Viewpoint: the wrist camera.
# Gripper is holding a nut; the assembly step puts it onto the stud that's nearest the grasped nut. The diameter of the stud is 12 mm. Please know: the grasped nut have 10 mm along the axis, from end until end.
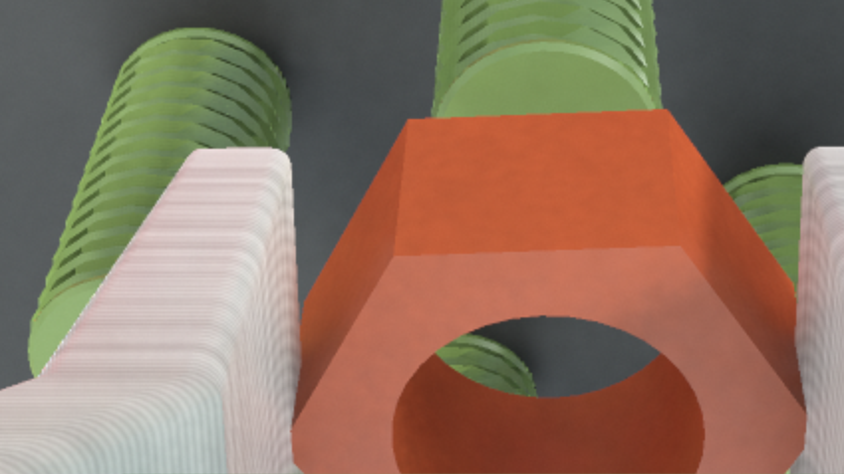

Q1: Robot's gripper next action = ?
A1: It's lined up and straight, so slide it straight on.
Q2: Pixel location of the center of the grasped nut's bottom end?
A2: (547, 288)
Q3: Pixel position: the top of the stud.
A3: (547, 143)
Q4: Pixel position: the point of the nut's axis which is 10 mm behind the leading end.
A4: (548, 436)
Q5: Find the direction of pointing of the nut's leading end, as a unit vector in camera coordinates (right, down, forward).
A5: [0.01, -0.53, 0.85]
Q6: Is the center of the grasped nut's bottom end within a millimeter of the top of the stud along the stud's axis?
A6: no
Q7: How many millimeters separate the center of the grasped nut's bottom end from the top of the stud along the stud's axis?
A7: 12 mm
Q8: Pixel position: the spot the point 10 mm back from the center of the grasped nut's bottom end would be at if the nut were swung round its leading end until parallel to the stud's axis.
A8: (548, 436)
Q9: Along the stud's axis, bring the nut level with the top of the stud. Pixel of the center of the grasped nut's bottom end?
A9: (547, 145)
